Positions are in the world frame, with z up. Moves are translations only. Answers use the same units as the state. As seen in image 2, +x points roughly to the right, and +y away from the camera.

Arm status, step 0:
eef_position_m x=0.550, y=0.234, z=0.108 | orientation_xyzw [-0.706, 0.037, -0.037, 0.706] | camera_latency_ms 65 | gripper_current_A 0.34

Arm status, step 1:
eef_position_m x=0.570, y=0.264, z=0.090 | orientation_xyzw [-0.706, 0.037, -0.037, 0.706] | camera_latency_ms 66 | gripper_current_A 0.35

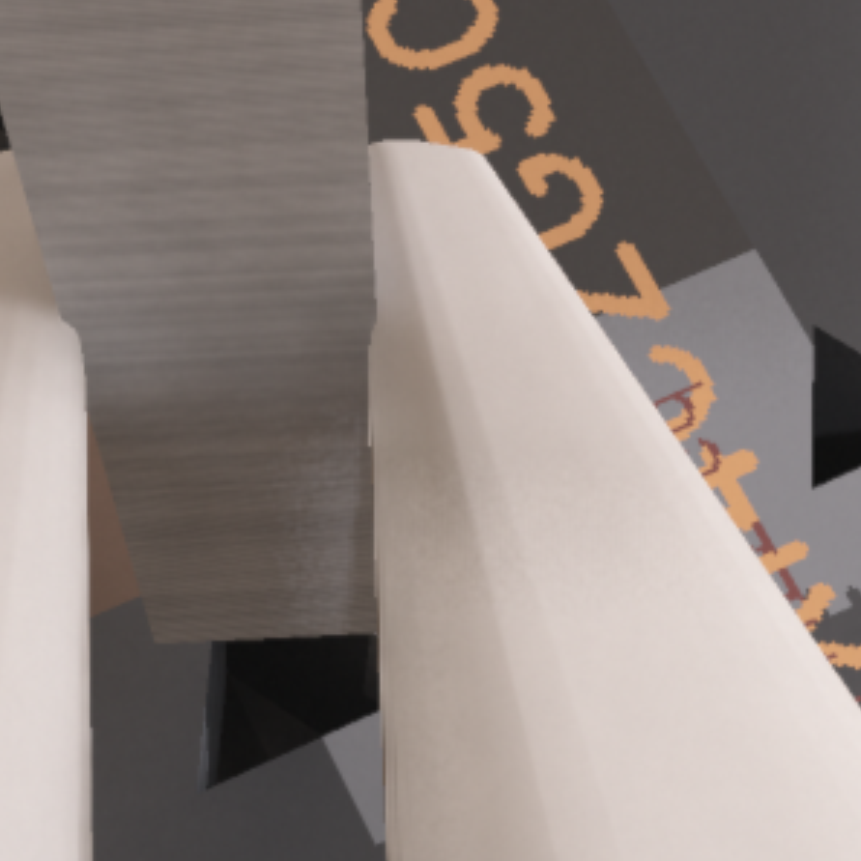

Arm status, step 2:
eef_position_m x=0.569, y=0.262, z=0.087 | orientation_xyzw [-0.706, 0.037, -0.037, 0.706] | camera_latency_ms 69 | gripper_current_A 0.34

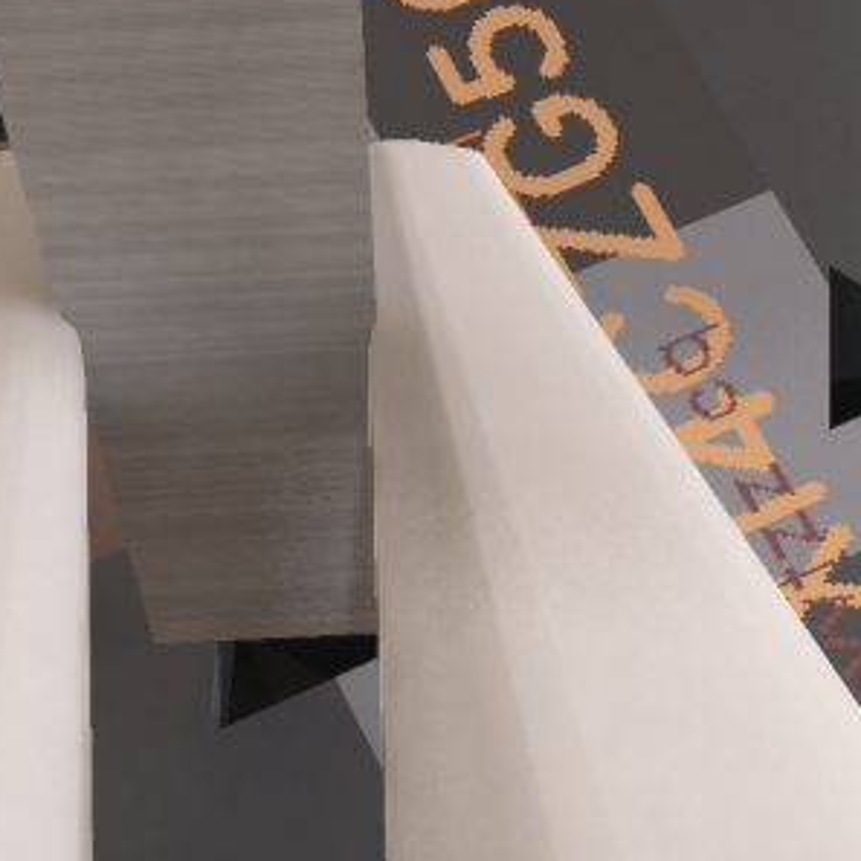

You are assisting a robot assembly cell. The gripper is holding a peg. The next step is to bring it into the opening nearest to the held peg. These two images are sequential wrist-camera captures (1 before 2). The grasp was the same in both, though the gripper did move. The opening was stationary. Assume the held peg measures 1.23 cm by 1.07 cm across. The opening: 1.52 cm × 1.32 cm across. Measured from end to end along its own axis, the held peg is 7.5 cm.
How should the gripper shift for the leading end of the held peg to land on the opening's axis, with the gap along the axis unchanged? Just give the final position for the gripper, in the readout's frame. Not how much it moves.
x=0.571, y=0.263, z=0.087

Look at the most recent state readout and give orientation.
[-0.706, 0.037, -0.037, 0.706]

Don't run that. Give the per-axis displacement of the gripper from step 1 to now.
x=-0.001, y=-0.002, z=-0.003
